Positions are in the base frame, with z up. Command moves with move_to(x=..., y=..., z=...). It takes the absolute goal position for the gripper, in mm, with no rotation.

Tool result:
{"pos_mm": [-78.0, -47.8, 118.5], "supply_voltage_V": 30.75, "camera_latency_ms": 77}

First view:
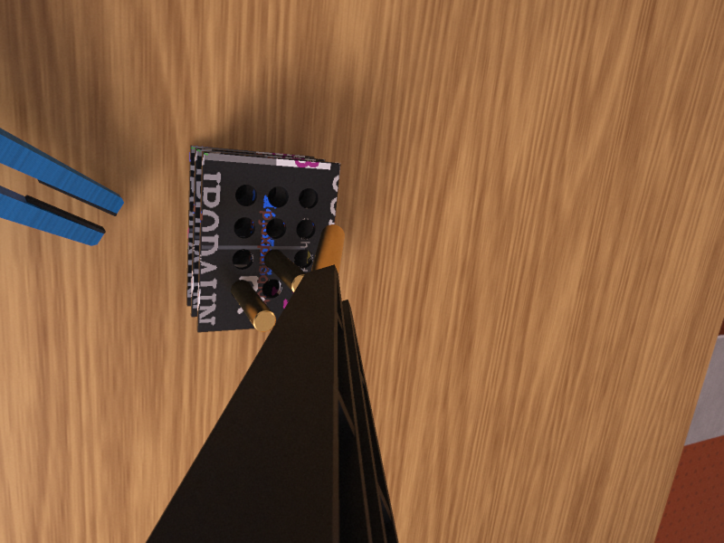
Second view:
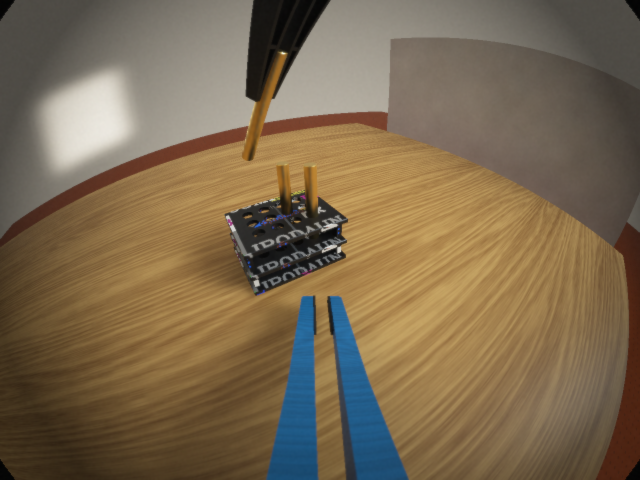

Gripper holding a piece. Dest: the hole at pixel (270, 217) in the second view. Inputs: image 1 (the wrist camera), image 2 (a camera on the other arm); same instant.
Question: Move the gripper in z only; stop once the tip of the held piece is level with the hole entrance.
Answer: move_to(x=-78.0, y=-47.8, z=78.0)
